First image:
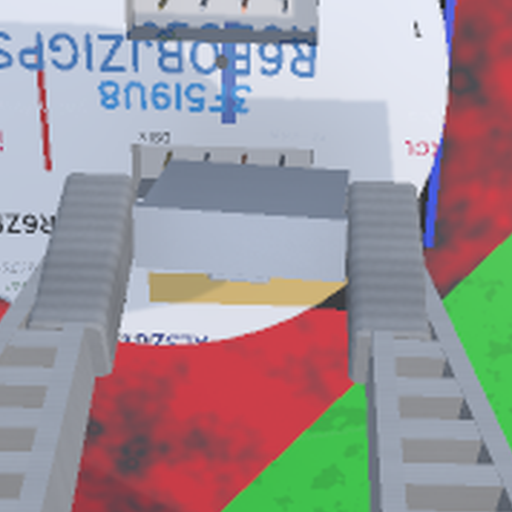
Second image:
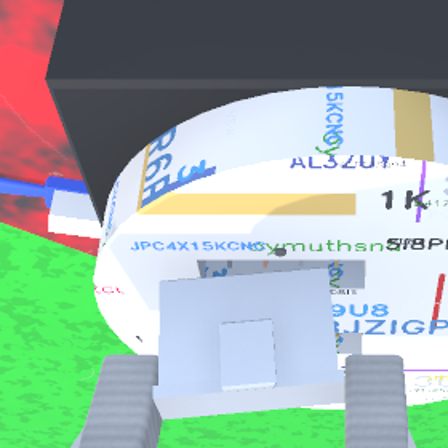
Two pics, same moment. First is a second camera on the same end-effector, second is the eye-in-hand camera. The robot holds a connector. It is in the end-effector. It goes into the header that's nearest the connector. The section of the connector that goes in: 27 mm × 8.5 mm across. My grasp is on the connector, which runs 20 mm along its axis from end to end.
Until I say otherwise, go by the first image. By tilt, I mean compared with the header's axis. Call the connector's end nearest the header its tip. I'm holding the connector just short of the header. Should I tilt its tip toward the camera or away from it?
Toward the camera.
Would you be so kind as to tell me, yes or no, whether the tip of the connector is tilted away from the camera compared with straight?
Yes
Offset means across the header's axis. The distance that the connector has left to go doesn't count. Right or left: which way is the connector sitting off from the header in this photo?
right
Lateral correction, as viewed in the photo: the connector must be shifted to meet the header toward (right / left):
Left
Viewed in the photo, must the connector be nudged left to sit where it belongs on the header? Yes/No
Yes
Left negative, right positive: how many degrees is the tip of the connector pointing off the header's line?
6°
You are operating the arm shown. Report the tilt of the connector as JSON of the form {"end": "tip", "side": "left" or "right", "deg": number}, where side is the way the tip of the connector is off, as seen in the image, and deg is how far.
{"end": "tip", "side": "right", "deg": 6}
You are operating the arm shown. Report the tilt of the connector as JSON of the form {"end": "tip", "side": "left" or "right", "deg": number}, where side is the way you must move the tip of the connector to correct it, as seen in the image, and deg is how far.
{"end": "tip", "side": "left", "deg": 6}
